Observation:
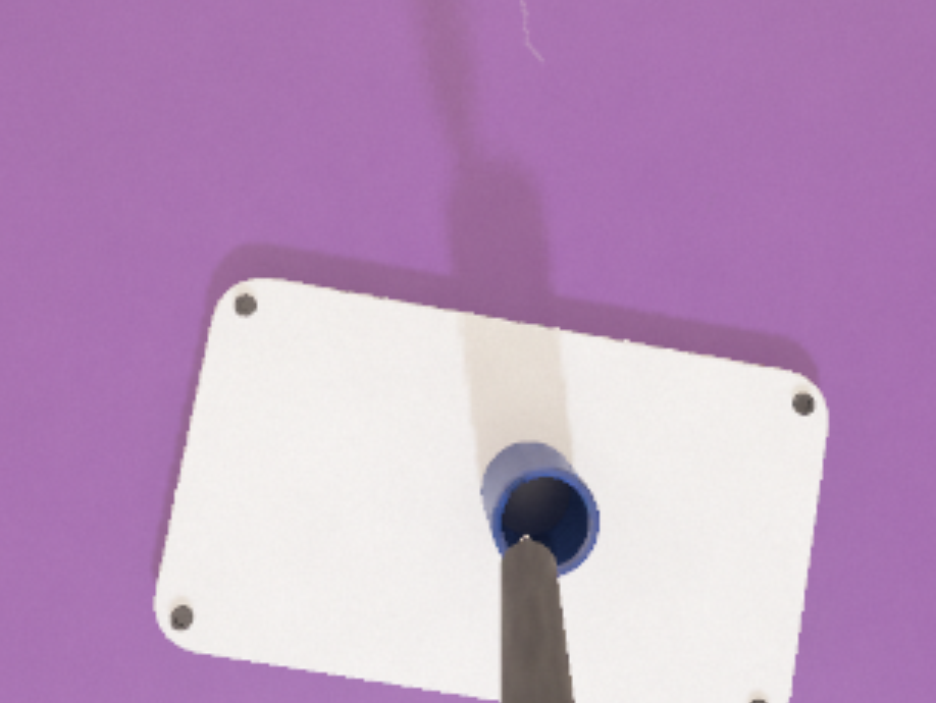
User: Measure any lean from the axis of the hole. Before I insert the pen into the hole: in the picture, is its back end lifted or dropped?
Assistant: Dropped

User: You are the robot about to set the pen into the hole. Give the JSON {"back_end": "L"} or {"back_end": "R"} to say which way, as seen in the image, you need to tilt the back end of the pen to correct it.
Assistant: {"back_end": "R"}

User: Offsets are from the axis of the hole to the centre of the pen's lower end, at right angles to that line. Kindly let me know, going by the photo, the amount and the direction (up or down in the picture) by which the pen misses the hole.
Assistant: Down, 2.3 mm

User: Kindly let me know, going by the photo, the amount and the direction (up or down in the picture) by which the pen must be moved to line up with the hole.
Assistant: Up, 2.3 mm

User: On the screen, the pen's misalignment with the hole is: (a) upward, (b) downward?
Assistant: (b) downward

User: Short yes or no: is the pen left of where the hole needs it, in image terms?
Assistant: Yes
